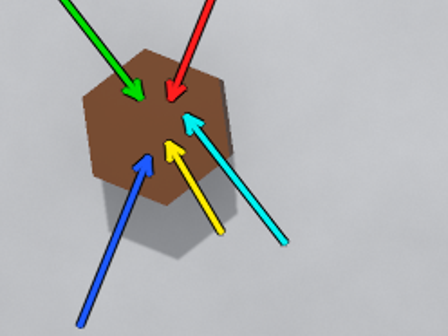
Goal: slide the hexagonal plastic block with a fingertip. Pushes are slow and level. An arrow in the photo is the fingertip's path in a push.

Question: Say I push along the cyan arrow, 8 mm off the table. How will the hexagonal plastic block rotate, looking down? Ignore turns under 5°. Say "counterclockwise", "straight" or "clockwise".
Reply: counterclockwise
